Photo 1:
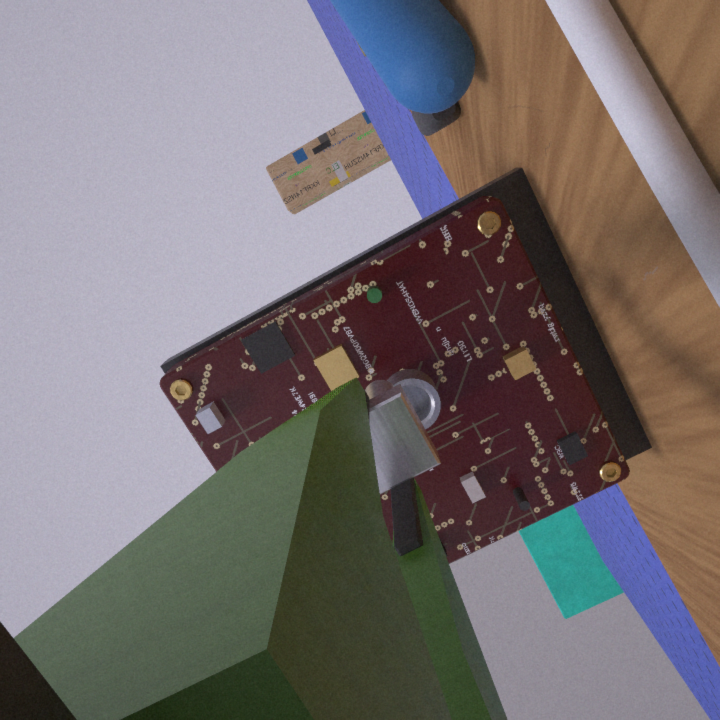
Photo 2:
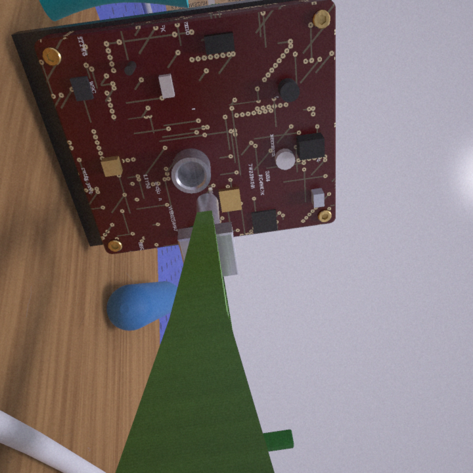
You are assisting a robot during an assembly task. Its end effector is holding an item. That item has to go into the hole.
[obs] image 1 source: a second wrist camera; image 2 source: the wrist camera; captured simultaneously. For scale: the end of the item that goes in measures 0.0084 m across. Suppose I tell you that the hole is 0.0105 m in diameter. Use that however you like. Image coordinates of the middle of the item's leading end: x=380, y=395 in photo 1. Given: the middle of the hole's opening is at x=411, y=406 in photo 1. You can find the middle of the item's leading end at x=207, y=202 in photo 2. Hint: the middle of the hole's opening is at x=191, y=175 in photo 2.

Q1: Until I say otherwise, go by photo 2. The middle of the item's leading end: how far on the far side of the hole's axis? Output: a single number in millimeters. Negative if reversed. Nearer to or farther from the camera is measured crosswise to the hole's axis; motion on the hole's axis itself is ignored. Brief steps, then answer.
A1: Photo 2: tip at x=207, y=202, hole at x=191, y=175
Photo 1: tip at x=380, y=395, hole at x=411, y=406
Let g be the gap along the axis, d the offset away from photo 2's camera, and s the offset to the right in photo 2
s ≈ 6.2 mm
In photo 2 it looks 9.7 mm out along the axis: 0.43 g + 0.9 d - 0.04 s = 9.7
In photo 1 it looks -4.3 mm out along the axis: 0.34 g - 0.93 d + 0.11 s = -4.3
Solving: g = 6.8 mm, d = 7.8 mm
Answer: 7.8
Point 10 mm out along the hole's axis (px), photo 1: x=414, y=419
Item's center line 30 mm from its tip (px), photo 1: x=383, y=437
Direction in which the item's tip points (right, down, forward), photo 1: [0.00, -0.25, 0.97]
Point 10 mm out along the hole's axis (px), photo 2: x=190, y=187
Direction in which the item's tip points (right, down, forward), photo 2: [-0.09, -0.56, 0.82]
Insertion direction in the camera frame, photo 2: [-0.08, -0.54, 0.84]
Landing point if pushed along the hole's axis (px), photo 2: x=207, y=193
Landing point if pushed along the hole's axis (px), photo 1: x=380, y=386

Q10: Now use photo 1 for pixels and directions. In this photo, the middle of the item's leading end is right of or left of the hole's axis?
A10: Left
